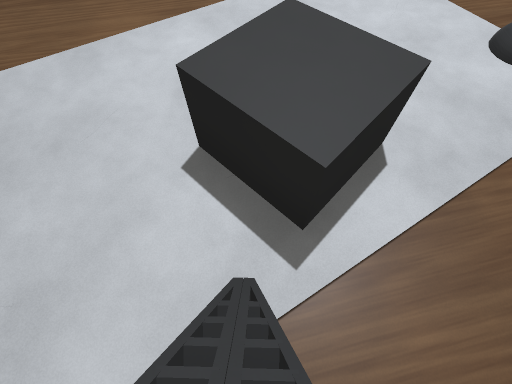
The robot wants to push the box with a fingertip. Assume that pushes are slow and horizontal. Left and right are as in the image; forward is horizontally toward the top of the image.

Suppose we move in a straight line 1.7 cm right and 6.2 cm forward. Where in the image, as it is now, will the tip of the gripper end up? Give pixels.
[275, 171]

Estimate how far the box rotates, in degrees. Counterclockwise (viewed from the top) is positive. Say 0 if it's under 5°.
0
